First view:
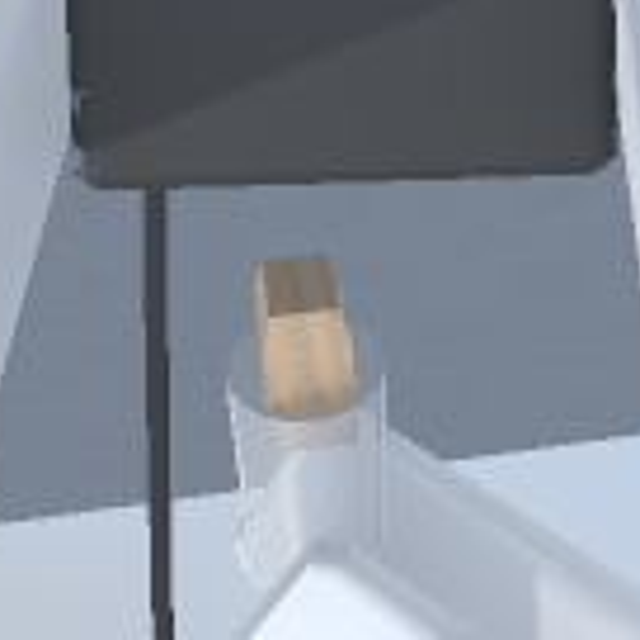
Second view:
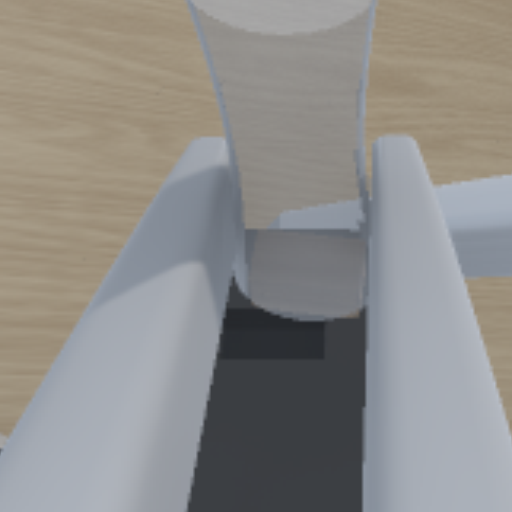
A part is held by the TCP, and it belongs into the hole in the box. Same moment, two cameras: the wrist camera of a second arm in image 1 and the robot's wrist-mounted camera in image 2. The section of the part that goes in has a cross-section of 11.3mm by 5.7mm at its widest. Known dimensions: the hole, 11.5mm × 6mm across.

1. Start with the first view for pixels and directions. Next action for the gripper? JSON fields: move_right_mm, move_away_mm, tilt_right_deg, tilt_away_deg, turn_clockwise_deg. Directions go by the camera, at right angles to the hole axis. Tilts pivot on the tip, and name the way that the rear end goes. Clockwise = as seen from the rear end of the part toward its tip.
{"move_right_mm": 0.4, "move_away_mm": 4.0, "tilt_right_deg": -2, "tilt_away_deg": -3, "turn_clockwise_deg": -7}
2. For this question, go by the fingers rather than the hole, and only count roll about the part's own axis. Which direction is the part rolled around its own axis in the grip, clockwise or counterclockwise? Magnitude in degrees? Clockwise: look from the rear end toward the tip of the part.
Clockwise, 7 degrees
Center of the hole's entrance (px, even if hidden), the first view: (299,113)
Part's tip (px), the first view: (299,284)
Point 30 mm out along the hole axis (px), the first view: (315,544)
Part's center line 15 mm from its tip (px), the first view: (314,498)
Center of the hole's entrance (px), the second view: (273,333)
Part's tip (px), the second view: (310,293)
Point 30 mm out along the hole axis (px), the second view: (272,208)
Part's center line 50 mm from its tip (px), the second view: (286,55)
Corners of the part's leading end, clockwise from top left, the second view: (272,269), (355,277), (349,318), (265,309)
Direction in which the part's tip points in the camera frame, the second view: [-0.03, 0.59, 0.81]
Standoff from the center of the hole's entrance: 10.3 mm
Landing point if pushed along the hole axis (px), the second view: (309,332)
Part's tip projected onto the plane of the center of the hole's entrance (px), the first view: (294,131)
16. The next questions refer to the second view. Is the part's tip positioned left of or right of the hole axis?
Right
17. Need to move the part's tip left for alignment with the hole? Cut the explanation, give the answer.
Yes
